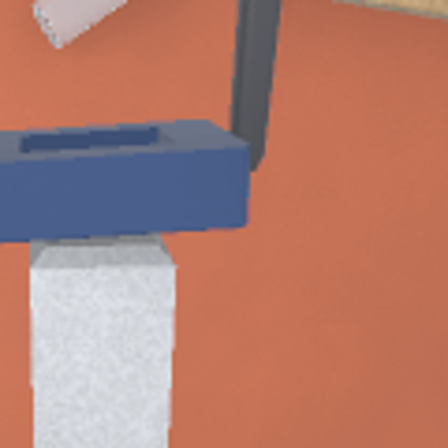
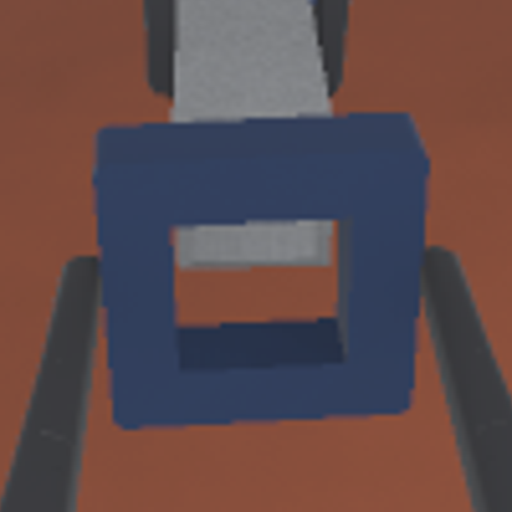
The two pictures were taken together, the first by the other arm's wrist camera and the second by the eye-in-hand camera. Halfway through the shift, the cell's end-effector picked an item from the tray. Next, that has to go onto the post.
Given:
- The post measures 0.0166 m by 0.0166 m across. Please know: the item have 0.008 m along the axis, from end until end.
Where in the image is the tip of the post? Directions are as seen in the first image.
(98, 232)
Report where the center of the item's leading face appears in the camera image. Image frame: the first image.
(96, 211)
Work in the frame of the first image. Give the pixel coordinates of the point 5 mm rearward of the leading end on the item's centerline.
(94, 168)
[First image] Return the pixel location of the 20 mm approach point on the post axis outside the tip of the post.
(100, 47)
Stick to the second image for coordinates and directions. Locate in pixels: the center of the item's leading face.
(255, 253)
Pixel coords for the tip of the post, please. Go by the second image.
(254, 208)
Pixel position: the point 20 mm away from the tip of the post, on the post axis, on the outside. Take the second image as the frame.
(261, 311)
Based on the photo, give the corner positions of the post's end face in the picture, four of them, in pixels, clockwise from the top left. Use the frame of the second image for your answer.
(191, 155), (315, 152), (313, 259), (195, 262)
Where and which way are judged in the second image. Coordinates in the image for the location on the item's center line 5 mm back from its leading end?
(259, 279)
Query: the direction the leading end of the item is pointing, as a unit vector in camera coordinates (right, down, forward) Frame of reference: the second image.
[-0.05, -0.56, 0.83]
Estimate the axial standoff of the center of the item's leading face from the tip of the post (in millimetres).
1.5 mm
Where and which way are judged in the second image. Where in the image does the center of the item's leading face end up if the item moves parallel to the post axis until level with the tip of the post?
(255, 246)
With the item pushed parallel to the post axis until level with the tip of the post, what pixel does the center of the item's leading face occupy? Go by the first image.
(96, 224)
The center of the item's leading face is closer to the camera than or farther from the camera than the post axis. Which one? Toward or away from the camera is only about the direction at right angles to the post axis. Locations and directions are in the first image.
Farther
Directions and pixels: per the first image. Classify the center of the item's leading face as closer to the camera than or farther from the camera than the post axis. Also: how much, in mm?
Farther, 4.6 mm
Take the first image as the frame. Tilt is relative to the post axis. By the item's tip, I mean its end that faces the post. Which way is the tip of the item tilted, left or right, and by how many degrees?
Right, 3 degrees
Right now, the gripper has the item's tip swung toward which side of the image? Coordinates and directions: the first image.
Right
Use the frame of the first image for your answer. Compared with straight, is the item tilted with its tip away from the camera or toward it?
It's tilted with its tip toward the camera.
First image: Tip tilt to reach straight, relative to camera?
2° away from the camera.
